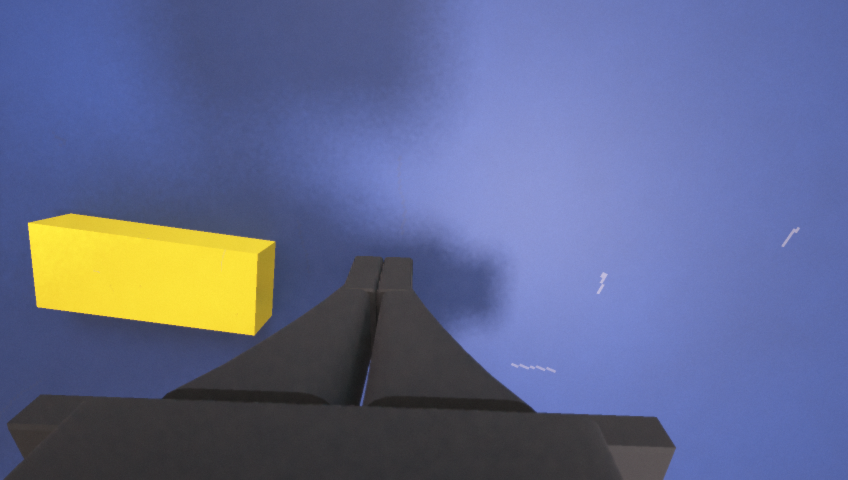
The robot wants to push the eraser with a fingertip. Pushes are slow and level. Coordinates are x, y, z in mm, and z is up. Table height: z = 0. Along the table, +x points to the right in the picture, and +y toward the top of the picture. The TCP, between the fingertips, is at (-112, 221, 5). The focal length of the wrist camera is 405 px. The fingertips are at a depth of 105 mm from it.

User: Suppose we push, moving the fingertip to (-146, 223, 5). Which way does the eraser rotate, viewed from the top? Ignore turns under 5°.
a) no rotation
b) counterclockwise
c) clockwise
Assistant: a
